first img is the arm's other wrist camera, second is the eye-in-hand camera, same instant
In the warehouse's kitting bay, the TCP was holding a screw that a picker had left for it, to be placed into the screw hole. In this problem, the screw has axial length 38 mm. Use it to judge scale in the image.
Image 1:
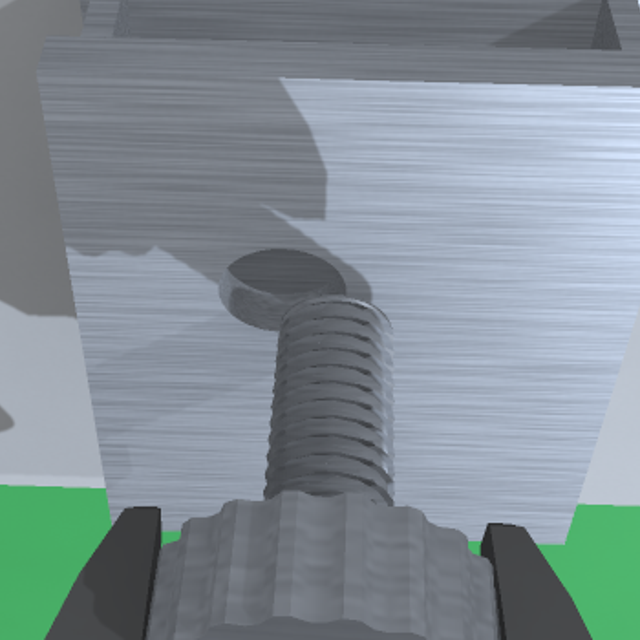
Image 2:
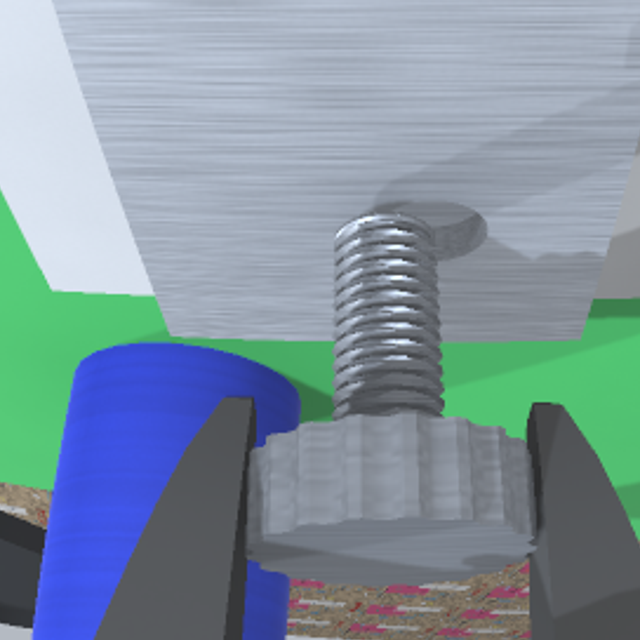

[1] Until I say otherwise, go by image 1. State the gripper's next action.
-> Swing the screw's back end 2° right, pivoting on its tip. Shift the screw 5.6 mm left and 2.7 mm to the near side. Then slide it straight in.
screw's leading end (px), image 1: [335, 329]
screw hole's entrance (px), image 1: [282, 291]
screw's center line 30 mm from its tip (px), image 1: [323, 613]
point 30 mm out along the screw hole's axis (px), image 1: [270, 572]
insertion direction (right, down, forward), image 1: [0.03, -0.65, 0.76]
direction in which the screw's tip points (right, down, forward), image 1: [0.07, -0.63, 0.77]
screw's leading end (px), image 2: [384, 237]
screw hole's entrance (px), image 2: [432, 232]
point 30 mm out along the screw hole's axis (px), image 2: [434, 471]
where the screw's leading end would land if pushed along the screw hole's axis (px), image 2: [385, 219]
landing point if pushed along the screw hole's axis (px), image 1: [335, 310]
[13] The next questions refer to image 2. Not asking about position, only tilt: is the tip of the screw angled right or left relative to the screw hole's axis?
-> left
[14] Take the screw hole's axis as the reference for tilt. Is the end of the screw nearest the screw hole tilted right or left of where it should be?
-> left
